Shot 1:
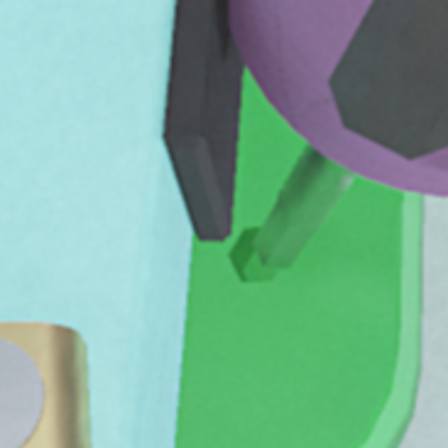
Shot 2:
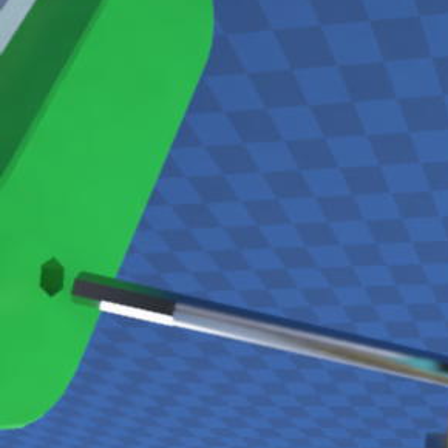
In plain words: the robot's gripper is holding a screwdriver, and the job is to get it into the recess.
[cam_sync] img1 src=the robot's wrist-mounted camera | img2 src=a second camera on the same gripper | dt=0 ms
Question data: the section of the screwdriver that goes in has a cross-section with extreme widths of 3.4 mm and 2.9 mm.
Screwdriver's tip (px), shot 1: [277, 246]
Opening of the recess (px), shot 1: [258, 254]
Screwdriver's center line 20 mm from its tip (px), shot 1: [335, 153]
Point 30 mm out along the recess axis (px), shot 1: [122, 105]
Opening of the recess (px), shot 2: [52, 277]
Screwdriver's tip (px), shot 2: [75, 286]
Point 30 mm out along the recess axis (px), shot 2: [343, 286]
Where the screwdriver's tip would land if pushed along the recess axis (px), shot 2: [60, 285]
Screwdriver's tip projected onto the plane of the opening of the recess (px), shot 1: [283, 252]
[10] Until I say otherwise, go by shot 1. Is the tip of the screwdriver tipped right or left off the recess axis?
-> Left
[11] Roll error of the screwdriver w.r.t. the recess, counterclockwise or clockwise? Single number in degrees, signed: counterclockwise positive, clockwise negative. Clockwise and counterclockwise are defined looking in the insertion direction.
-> 0
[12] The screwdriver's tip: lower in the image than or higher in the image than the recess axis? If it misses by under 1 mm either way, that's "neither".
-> neither
